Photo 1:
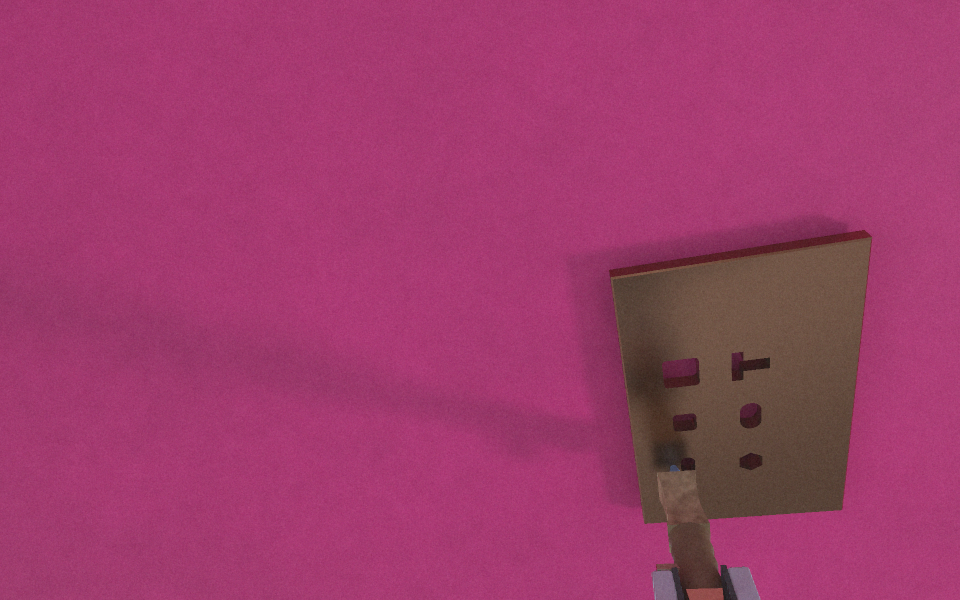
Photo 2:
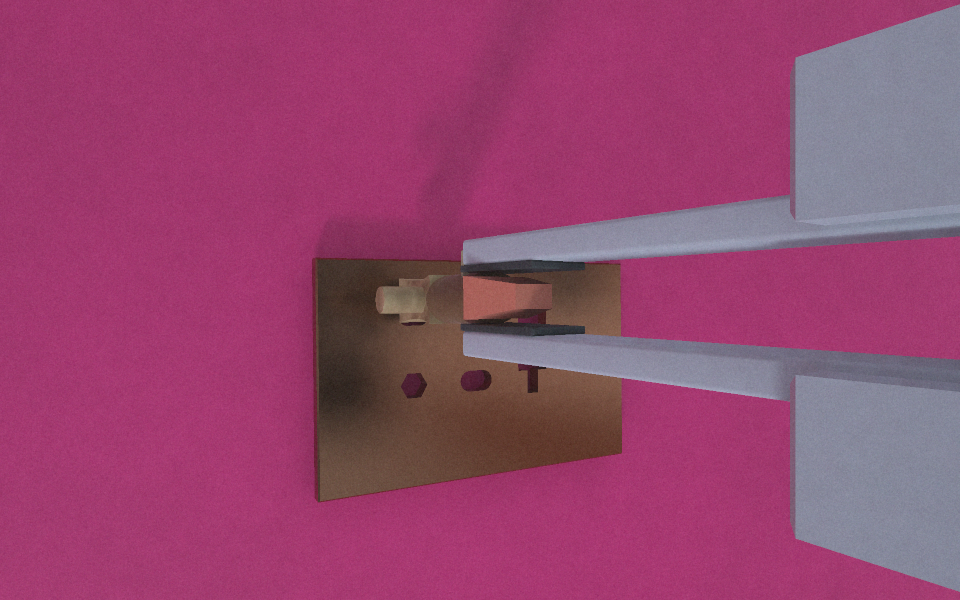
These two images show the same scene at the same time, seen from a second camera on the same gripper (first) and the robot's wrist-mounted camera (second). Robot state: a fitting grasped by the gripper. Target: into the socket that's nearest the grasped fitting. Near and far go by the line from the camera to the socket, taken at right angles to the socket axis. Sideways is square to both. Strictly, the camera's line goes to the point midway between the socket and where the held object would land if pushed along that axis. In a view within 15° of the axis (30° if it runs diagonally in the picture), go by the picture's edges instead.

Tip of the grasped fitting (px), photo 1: (673, 469)
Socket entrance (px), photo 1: (688, 467)
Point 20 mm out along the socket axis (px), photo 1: (705, 529)
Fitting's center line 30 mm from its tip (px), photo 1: (696, 568)
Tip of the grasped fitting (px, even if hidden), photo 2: (411, 300)
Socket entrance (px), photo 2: (413, 317)
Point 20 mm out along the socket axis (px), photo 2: (448, 320)
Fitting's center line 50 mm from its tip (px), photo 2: (529, 296)
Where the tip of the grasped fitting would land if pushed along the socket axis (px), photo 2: (411, 300)
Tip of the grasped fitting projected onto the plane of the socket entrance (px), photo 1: (673, 469)
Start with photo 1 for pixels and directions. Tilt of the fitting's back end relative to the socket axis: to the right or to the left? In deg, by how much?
Left, 0.8°
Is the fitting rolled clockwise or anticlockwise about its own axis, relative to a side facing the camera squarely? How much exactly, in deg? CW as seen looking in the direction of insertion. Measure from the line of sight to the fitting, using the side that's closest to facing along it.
Clockwise, 5.7°
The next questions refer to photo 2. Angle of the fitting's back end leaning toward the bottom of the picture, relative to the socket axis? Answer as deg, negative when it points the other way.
-1.0
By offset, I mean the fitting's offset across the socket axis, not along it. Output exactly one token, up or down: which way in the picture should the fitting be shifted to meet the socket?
down
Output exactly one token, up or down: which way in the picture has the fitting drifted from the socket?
up
